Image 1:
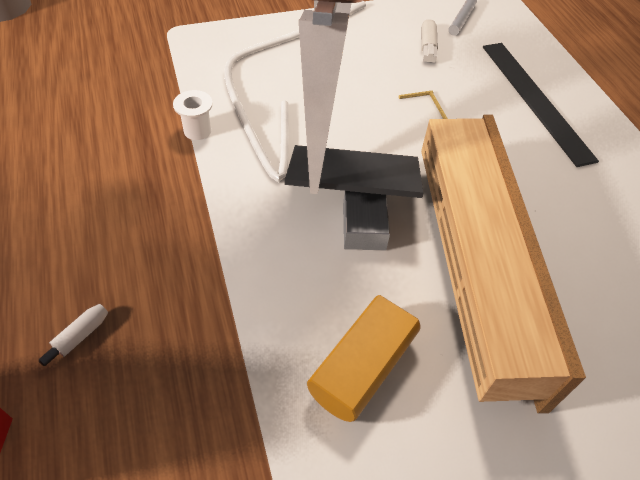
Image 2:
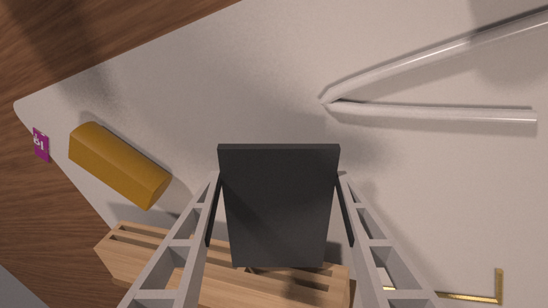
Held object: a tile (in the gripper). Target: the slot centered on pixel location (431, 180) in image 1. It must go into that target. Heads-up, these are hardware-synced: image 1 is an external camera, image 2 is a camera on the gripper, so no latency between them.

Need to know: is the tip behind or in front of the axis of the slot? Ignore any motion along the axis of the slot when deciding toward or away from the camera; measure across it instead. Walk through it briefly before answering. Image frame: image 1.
Image 1: tip at (420, 176), slot at (431, 180)
Image 2: tip at (277, 264), slot at (289, 264)
Let g be the gap along the axis, d the offset away from image 1's camera, and s the offset downward in image 1
s ≈ -3.0 mm
In image 1 it looks 7.5 mm out along the axis: 0.97 g + 0.26 d = 7.5
In image 2 it looks -7.5 mm across the axis (right is positive): 0.94 d - 0.34 s = -7.5
Solving: g = 10.2 mm, d = -9.1 mm
Answer: In front
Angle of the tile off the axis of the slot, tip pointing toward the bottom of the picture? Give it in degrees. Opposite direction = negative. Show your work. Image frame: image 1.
Tip at (420, 176)
50 mm back along its center line: (345, 169)
If it were straight, that would be at (345, 177)
The difference has a component of 8.3 px toward the top of the picture
At about 1.51 px/mm, that's 8.3 / 1.51 = 5.5 mm
Its back end leans asin(5.5 / 50) = 6° that way, so its tip points toward the bottom of the picture
Answer: 6
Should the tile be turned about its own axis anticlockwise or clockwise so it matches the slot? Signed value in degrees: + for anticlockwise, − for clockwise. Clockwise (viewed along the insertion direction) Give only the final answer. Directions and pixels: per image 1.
-20
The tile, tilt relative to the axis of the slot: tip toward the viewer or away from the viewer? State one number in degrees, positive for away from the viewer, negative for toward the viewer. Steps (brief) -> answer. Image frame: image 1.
If it were straight, the tile would be seen about 76° from end-on
It's seen about 83° from end-on
Its back end leans 83 - 76 = 7° away from the viewer, so its tip points toward the viewer
Answer: -7
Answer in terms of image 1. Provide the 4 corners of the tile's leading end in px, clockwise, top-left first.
(418, 156), (423, 192), (422, 198), (417, 161)
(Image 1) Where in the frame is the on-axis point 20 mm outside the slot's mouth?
(402, 181)
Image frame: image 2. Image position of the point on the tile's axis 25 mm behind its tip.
(277, 237)
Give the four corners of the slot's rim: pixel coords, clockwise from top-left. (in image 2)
(253, 253), (332, 270), (331, 277), (250, 258)
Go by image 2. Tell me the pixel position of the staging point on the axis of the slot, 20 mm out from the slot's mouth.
(285, 243)
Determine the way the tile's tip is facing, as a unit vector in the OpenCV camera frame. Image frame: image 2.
[0.00, 0.81, 0.59]
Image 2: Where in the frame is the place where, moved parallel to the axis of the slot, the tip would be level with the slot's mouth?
(279, 274)
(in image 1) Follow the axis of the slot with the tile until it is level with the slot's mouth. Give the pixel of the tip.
(435, 176)
